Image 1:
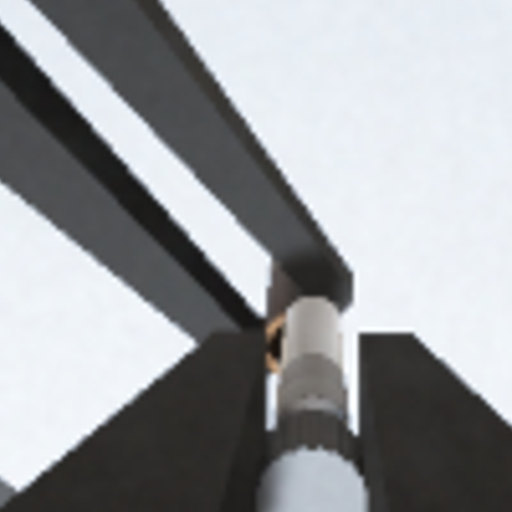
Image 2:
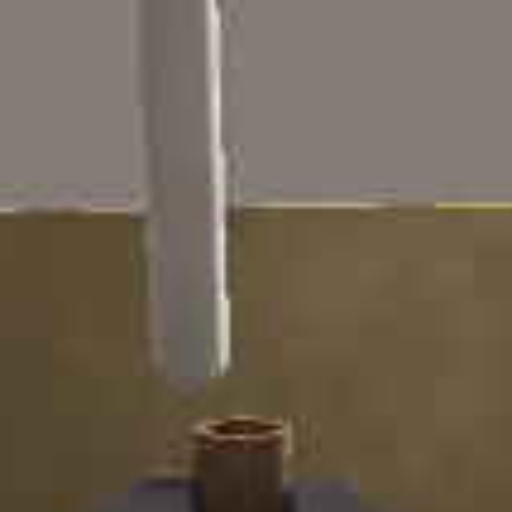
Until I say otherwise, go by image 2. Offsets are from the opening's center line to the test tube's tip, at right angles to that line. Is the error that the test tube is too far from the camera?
No
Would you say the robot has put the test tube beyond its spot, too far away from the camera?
No
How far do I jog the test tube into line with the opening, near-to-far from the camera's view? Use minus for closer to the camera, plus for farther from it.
+3 mm
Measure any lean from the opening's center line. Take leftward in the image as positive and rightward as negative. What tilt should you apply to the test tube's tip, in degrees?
1.7°
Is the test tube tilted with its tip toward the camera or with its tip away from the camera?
It's tilted 2.5° with its tip away from the camera.
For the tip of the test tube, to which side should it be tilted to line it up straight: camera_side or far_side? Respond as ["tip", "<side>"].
["tip", "camera_side"]
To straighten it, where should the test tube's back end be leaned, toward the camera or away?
It should be leaned away from the camera.
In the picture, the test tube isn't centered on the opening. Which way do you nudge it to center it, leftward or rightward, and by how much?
Rightward, 6 mm
